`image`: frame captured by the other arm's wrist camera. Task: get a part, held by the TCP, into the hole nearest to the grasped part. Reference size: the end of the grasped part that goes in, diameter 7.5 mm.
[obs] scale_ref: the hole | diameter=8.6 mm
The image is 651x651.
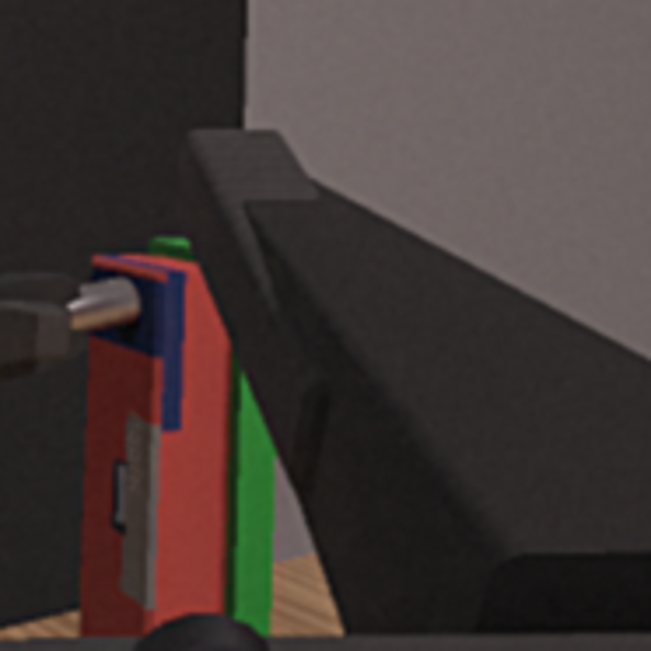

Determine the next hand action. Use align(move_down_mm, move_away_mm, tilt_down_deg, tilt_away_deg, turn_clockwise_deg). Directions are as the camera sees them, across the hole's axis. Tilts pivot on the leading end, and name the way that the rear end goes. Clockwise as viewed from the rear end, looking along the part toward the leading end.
align(3.1, 5.6, -10, 2, 0)
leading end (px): [126, 299]
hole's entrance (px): [125, 317]
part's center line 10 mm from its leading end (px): [78, 310]
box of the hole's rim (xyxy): [113, 293, 139, 342]
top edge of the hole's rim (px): [124, 293]
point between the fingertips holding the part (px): [34, 322]
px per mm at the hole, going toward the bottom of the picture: 5.8
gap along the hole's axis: 3.3 mm
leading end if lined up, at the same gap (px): [109, 317]
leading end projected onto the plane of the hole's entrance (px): [142, 299]
